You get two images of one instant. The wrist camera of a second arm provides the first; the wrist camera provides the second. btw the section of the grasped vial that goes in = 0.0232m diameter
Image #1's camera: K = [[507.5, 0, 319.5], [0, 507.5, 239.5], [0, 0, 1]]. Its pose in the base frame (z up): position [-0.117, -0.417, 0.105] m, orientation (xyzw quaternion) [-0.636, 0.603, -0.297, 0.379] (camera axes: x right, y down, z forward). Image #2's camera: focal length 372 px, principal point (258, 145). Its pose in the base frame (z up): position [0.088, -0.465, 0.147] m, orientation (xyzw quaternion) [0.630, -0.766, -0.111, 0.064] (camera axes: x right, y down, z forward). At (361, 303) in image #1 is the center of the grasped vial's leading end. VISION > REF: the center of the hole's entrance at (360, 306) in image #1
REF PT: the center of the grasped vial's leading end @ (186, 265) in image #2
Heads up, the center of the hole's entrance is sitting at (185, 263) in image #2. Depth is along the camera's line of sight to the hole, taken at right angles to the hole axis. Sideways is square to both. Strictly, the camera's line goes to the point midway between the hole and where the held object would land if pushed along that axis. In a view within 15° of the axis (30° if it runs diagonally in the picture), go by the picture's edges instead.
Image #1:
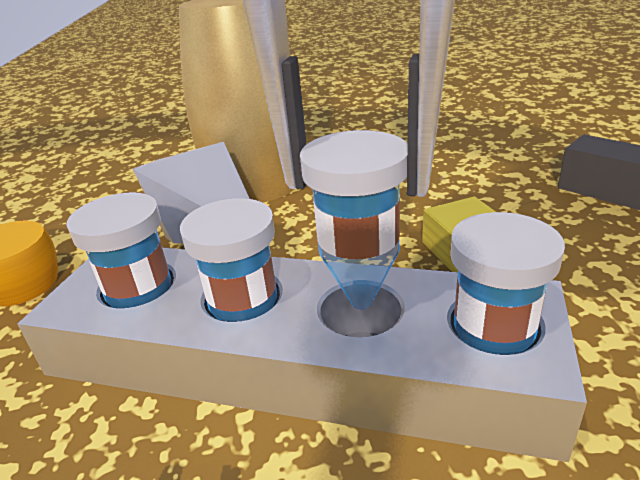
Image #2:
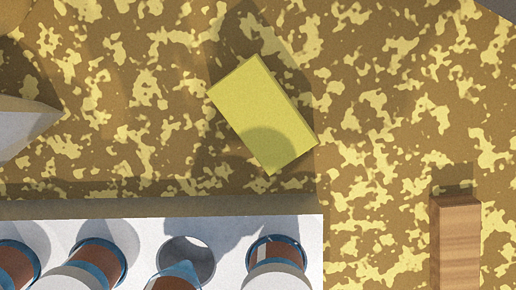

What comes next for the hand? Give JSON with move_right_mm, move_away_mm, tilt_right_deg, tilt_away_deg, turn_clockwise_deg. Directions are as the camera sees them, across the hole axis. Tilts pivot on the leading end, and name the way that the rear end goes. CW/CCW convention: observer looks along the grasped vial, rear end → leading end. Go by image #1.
{"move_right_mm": -0.4, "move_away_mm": 0.2, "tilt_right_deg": 0, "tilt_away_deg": 0, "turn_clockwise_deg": 0}
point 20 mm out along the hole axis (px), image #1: (357, 253)
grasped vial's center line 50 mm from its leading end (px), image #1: (354, 153)
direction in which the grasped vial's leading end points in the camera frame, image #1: [0.08, 0.84, 0.54]
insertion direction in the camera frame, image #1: [0.08, 0.84, 0.54]
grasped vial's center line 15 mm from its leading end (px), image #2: (177, 286)
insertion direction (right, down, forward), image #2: [0.04, -0.25, 0.97]
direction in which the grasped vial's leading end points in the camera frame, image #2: [0.04, -0.25, 0.97]
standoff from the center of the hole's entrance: 1.4 mm
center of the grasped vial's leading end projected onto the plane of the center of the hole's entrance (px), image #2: (187, 263)
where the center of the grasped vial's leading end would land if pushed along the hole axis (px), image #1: (361, 307)
